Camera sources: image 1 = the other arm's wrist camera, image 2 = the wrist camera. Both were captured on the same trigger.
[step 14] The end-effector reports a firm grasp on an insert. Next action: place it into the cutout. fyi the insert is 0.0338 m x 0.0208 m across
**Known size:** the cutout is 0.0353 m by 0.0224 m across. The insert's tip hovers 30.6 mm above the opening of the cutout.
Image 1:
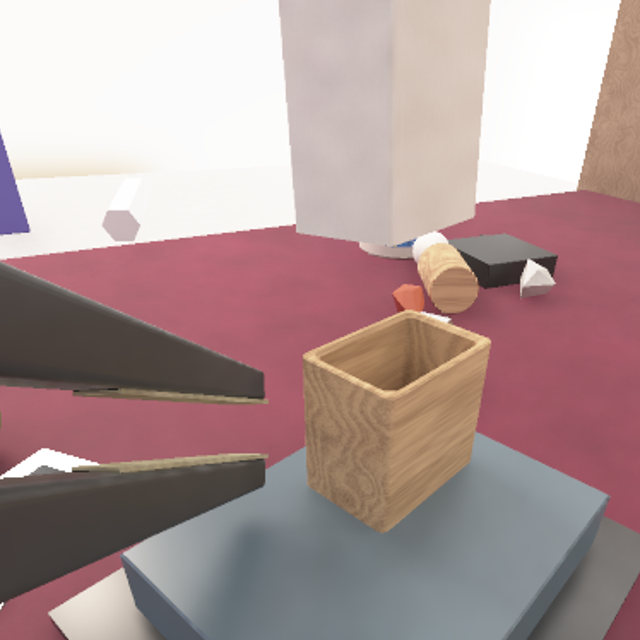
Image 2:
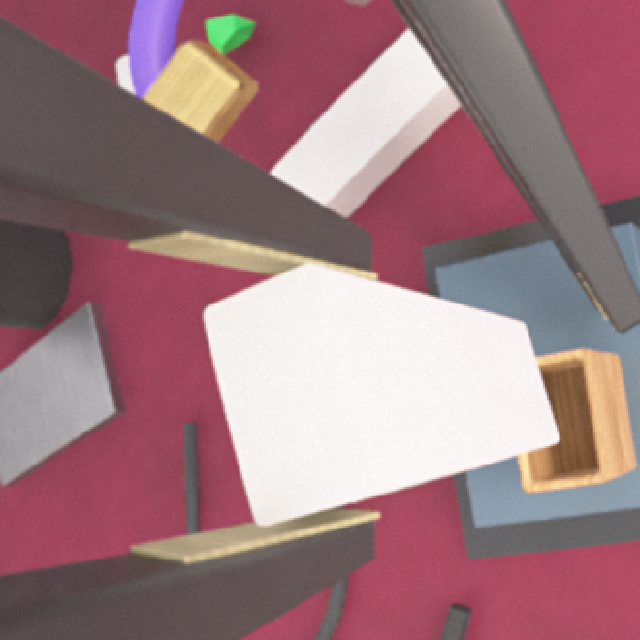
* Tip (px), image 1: (391, 223)
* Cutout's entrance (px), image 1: (401, 346)
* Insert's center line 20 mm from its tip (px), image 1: (392, 105)
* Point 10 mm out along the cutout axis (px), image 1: (404, 307)
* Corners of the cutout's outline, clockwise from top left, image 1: (315, 355), (410, 313), (480, 339), (390, 391)
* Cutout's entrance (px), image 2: (555, 421)
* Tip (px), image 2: (505, 392)
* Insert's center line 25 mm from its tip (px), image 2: (475, 393)
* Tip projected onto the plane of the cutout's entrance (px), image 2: (543, 392)
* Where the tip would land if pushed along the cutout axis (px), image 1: (383, 363)

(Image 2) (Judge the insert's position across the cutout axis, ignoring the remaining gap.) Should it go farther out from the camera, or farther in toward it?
Farther in toward the camera, 3.2 mm.

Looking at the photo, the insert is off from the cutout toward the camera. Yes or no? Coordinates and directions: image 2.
No

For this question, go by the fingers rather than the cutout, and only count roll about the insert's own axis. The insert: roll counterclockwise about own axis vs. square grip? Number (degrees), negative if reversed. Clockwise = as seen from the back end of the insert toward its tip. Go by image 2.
16.6

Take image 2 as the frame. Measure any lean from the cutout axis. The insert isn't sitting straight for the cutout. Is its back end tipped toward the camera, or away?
Toward

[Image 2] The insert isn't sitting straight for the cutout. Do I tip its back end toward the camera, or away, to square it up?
Away

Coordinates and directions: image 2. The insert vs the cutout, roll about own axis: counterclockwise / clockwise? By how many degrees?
7.9 deg counterclockwise

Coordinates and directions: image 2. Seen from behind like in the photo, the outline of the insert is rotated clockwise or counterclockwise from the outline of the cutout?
counterclockwise
